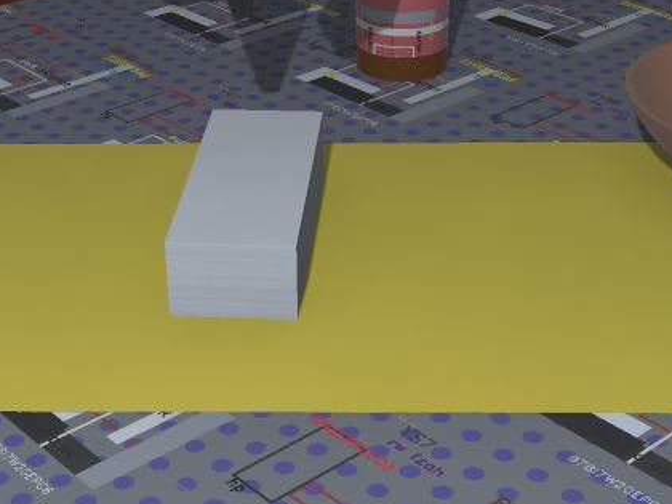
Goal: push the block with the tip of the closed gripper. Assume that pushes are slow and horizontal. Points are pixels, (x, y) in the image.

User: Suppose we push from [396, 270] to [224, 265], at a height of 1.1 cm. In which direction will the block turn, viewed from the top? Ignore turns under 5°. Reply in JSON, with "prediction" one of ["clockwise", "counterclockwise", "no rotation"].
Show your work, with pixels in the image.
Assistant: In the image, it goes mostly left.
The center of mass is at [251, 205]. Projected to the push's height, it's at [252, 219].
The push's line passes below the center of mass.
Pushing left, below the center of mass, turns it clockwise.
Answer: {"prediction": "clockwise"}
